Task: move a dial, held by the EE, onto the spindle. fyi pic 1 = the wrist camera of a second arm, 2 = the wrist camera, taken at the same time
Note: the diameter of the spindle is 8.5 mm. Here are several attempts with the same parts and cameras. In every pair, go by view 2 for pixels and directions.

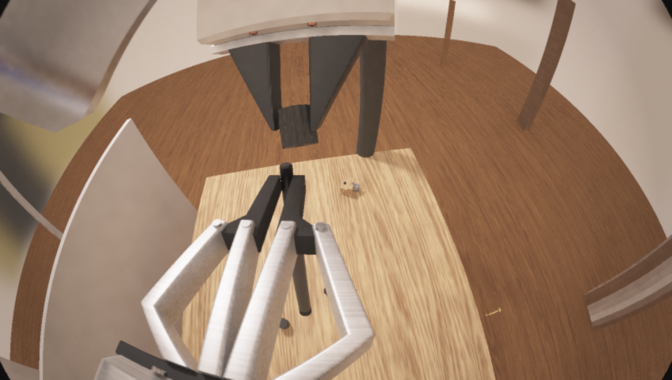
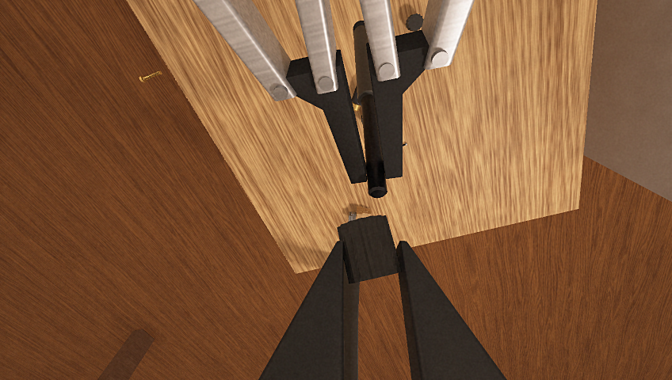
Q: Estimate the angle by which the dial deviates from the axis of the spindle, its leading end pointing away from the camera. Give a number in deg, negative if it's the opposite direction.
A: -18
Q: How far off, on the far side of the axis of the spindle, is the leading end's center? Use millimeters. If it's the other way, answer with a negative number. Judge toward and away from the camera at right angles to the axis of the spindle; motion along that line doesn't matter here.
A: 7.6
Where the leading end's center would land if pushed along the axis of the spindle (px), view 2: (360, 204)

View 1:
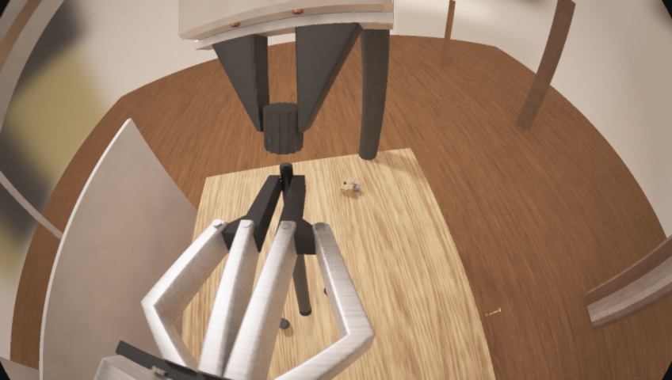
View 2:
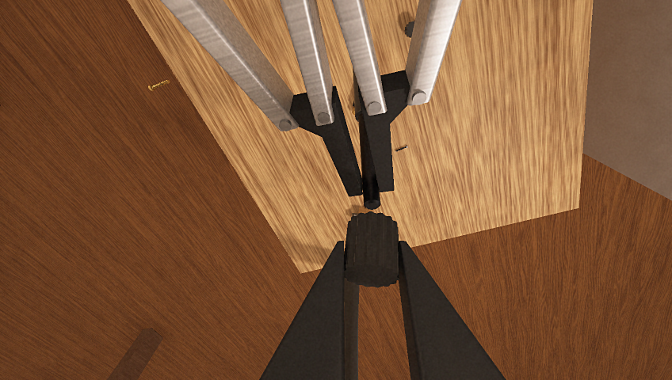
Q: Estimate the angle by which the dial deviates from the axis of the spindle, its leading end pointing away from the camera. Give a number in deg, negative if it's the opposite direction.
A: 6
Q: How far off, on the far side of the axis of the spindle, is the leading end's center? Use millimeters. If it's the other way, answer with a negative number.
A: -3.1
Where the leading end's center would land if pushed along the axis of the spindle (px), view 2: (370, 203)
